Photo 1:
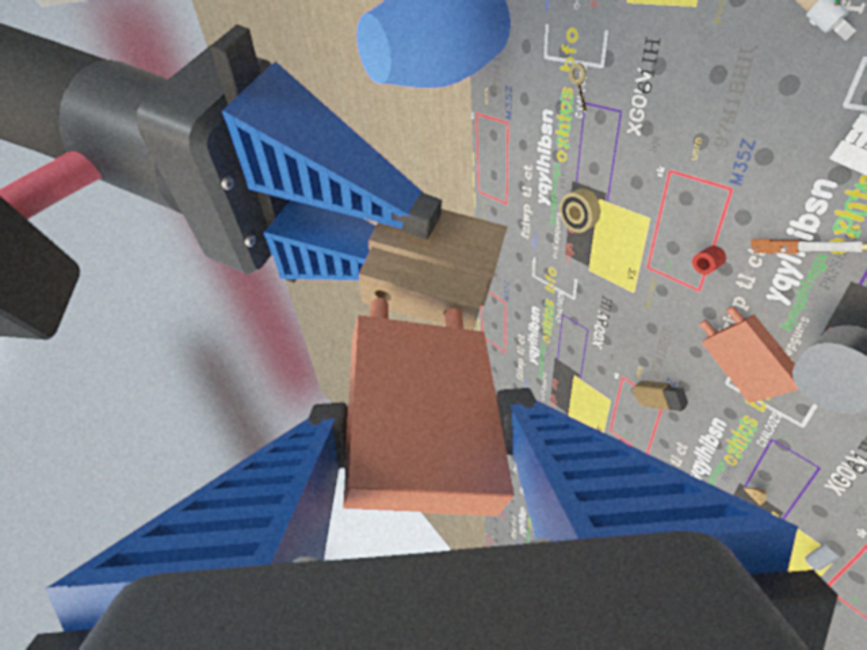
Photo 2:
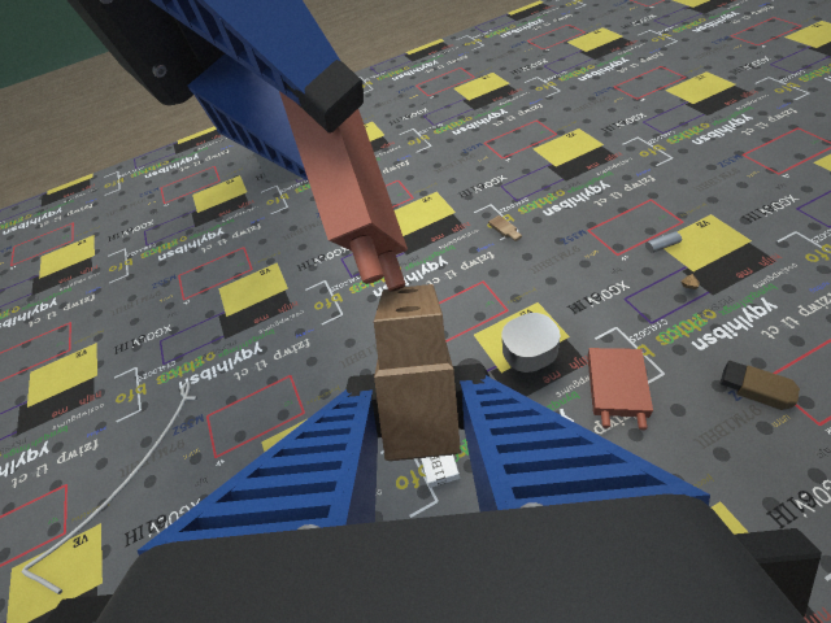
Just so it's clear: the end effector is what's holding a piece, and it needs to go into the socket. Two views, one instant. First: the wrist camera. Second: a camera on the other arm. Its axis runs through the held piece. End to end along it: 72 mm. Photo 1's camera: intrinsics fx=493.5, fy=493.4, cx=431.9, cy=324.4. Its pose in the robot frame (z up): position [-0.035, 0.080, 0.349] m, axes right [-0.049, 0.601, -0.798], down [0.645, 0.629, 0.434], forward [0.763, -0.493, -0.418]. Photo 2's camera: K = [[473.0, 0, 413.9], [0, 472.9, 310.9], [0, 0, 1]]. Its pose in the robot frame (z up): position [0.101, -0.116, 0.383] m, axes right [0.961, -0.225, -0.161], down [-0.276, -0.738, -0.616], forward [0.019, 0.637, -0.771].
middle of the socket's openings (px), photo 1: (417, 305)
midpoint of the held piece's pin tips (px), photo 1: (416, 308)
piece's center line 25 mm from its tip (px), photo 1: (420, 362)
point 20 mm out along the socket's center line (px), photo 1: (400, 350)
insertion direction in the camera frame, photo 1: [0.28, -0.82, 0.50]
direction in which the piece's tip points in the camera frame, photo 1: [-0.06, -0.73, 0.68]
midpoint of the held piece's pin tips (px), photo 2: (386, 285)
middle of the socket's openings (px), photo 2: (407, 299)
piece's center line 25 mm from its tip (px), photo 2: (361, 211)
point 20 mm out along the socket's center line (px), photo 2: (401, 234)
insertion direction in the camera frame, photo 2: [0.10, 0.97, 0.23]
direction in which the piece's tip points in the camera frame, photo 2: [0.32, 0.94, -0.11]
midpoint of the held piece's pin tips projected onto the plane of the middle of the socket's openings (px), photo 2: (388, 300)
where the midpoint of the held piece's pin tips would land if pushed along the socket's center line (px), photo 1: (420, 297)
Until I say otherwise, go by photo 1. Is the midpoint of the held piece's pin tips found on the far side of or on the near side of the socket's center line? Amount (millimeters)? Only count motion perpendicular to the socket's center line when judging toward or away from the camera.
6.1 mm to the near side
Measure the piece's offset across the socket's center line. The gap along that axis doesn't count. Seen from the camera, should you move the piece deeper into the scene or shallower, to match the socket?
Deeper
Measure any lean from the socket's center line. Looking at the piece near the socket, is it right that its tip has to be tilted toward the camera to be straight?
Yes
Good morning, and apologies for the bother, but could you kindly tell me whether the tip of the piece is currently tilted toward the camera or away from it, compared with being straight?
Away
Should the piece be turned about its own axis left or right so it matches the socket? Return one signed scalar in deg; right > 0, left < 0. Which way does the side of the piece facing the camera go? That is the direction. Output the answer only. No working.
-9
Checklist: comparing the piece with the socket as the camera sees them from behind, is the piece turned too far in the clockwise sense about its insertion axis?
Yes
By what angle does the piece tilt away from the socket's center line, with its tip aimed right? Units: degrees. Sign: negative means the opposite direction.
-17
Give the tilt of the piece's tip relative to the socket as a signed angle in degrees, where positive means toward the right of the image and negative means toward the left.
-17°
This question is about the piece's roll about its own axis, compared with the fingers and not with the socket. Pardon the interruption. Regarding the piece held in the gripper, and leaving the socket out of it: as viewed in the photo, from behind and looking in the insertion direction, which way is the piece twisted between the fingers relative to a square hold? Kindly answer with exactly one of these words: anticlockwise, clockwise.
clockwise
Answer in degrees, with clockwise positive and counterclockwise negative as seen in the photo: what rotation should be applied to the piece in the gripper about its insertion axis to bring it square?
-17°
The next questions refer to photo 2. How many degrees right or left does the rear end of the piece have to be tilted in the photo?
12° right.
